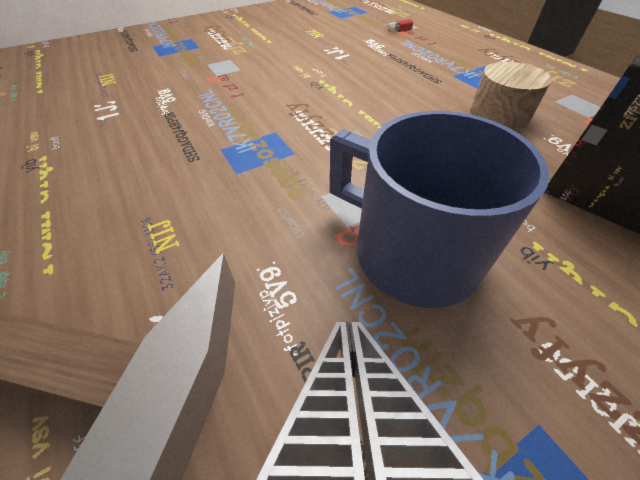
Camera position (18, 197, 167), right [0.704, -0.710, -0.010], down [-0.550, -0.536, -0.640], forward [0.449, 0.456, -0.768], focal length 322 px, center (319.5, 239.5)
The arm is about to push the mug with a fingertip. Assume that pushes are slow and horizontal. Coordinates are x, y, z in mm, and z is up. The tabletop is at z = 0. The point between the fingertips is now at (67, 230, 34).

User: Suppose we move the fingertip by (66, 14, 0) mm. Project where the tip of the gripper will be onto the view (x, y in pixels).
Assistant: (410, 234)

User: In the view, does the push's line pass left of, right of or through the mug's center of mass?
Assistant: Through it

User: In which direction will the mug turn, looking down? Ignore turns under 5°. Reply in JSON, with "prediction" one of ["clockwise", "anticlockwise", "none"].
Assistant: {"prediction": "none"}

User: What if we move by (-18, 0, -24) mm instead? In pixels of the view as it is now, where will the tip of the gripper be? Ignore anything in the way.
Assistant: (319, 381)

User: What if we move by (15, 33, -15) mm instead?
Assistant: (319, 284)
